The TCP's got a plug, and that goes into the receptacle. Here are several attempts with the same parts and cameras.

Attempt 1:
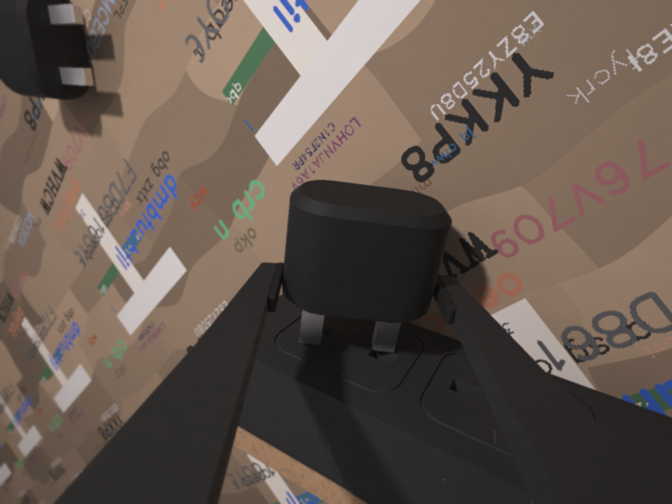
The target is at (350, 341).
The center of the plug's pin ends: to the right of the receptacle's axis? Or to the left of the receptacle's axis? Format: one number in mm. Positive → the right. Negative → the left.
-1.1
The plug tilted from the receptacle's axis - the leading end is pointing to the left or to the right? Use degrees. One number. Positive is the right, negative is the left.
-3
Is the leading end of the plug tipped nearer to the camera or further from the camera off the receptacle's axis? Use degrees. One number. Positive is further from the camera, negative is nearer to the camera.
1
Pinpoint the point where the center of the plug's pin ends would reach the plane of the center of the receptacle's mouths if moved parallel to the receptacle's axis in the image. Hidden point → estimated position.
(345, 346)

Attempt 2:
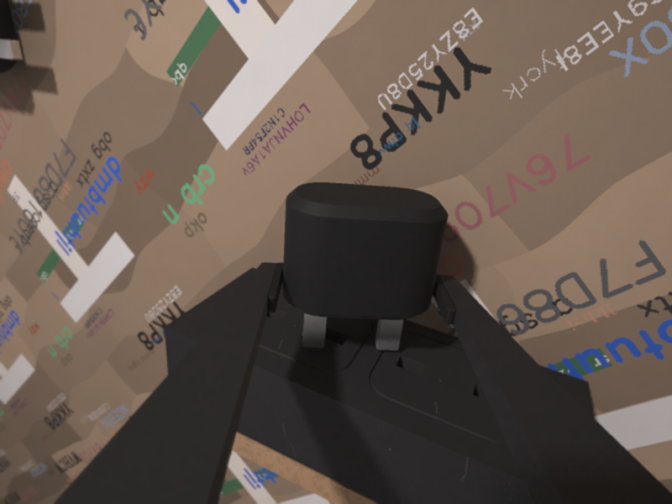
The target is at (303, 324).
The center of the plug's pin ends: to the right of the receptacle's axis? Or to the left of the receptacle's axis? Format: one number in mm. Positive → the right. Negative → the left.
15.1
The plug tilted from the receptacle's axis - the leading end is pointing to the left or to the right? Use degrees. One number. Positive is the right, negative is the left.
2
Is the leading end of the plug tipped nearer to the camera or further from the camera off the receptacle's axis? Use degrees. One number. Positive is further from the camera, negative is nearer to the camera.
-2
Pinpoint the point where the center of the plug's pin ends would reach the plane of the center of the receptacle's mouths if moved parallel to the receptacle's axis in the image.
(349, 347)

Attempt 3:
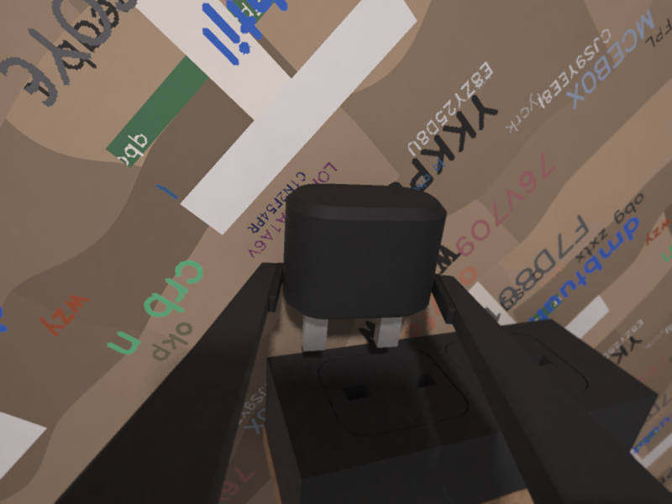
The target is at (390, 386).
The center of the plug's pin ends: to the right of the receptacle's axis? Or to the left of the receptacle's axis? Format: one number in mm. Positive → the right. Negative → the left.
-13.7
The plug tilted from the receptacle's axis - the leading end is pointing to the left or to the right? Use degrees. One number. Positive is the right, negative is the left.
0
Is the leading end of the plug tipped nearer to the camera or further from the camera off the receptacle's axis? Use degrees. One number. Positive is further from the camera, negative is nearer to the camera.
0
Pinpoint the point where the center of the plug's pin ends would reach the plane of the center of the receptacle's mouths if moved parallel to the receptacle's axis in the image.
(346, 376)

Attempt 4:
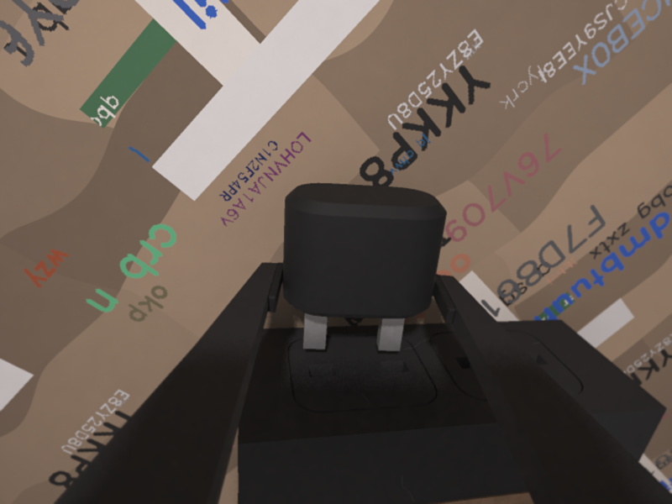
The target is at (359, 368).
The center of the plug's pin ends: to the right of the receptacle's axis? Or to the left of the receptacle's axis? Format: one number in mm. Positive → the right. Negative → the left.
-3.1
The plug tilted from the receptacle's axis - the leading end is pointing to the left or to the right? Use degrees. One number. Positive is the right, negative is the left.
1
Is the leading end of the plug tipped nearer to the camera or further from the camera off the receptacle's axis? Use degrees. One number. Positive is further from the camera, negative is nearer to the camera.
-2
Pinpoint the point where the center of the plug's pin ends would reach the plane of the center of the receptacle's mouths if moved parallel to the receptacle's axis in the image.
(349, 359)

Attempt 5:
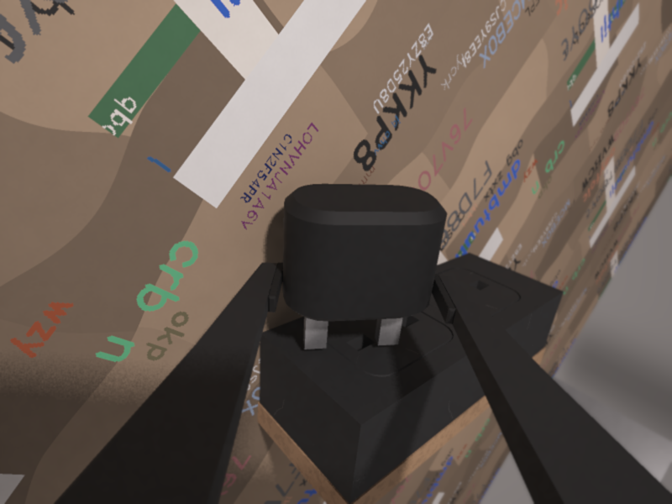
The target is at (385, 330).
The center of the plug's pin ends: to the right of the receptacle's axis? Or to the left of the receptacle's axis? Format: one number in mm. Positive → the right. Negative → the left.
-10.0
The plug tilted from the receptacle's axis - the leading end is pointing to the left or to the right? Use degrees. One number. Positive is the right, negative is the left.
0
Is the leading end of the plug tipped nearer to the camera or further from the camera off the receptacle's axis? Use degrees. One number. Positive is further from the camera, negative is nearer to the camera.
2
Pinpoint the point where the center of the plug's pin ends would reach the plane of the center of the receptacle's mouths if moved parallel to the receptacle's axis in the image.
(350, 349)

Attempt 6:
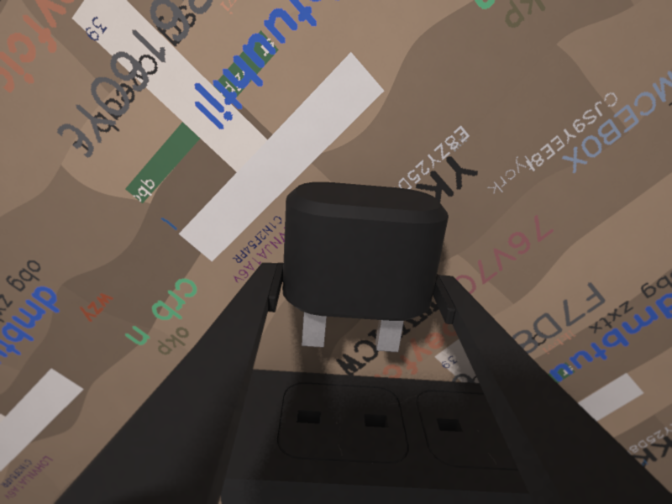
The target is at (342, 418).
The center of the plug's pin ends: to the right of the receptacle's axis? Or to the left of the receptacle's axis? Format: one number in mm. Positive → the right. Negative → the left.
-0.4
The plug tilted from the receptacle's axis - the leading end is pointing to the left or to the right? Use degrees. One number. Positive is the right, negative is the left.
0
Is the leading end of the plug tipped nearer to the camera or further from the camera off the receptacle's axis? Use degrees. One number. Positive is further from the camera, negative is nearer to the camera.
0
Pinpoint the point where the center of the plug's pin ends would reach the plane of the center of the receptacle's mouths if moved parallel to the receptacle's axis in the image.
(341, 419)

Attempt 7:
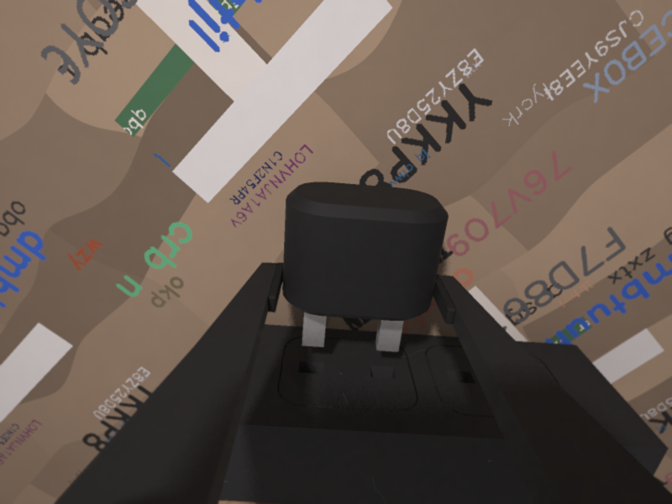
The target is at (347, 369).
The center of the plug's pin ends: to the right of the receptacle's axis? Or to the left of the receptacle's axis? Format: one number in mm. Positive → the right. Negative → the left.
0.0
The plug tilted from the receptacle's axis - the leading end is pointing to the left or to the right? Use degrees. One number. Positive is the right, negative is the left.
0
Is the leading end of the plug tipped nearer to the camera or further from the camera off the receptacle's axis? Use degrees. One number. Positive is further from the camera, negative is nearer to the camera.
0
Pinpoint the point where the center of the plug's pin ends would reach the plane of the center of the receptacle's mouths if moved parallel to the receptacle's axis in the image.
(347, 369)
